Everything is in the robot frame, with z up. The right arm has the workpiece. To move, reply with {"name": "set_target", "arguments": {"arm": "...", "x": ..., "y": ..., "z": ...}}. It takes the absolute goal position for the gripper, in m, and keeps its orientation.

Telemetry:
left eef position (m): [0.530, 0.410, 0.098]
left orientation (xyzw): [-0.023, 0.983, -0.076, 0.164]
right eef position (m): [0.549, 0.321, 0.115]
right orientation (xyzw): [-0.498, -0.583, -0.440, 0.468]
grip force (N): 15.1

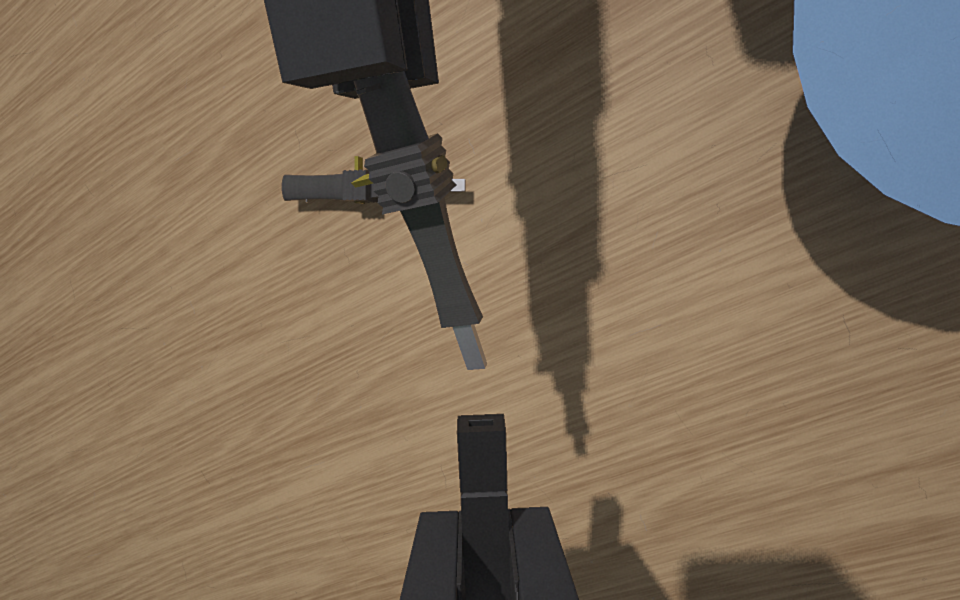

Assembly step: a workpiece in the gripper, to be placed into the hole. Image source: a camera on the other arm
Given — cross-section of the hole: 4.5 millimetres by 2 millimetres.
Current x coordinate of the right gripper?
0.549 m

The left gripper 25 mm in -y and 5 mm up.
{"name": "set_target", "arguments": {"arm": "left", "x": 0.530, "y": 0.385, "z": 0.103}}
